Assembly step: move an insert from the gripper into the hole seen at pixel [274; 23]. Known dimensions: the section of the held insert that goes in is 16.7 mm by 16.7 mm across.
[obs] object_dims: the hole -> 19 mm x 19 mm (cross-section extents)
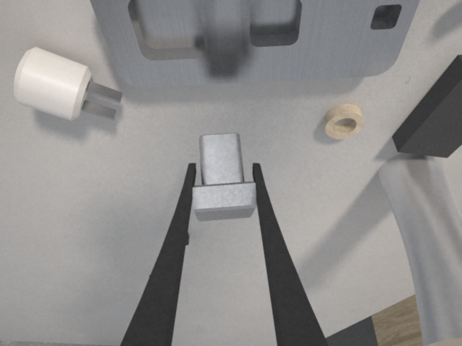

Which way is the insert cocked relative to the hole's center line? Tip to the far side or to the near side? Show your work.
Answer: If it were straight, the insert would be seen about 48° from end-on
It's seen about 68° from end-on
Its rear end leans 68 - 48 = 20° to the far side, so its tip points to the near side
=> Near side
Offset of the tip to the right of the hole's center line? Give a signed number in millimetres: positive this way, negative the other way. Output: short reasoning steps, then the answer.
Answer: Tip at (219, 141), hole at (274, 23)
Gap along the axis ≈ 26.6 mm
Pushed straight in, it lands at (220, 98)
Its miss has a component of 56.7 px left
Scale that way ≈ 2.38 px/mm
Offset = 56.7 / 2.38 = 23.8 mm
=> -23.8
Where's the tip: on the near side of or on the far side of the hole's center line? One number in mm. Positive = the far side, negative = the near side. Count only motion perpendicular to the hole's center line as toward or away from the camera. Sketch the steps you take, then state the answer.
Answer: Tip at (219, 141), hole at (274, 23)
Gap along the axis ≈ 26.6 mm
Pushed straight in, it lands at (220, 98)
Its miss has a component of 70.7 px to the far side
Scale that way ≈ 2.01 px/mm
Offset = 70.7 / 2.01 = 35.2 mm
=> 35.2
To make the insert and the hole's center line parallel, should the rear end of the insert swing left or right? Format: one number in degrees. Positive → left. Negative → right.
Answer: 4
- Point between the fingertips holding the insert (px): (224, 167)
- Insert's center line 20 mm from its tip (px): (223, 187)
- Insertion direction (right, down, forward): [0.01, -0.80, 0.60]
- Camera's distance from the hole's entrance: 14.3 cm
